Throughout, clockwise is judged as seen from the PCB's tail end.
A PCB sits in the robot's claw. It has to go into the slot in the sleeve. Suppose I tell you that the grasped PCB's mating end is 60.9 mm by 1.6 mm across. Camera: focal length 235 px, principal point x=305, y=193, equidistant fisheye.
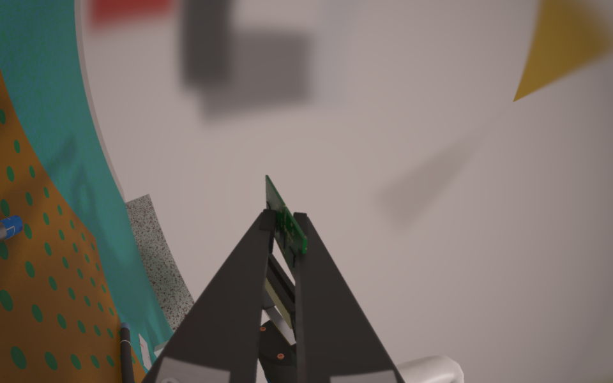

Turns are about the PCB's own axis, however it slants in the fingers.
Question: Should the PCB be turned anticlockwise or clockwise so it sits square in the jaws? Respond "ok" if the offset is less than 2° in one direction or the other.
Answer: clockwise
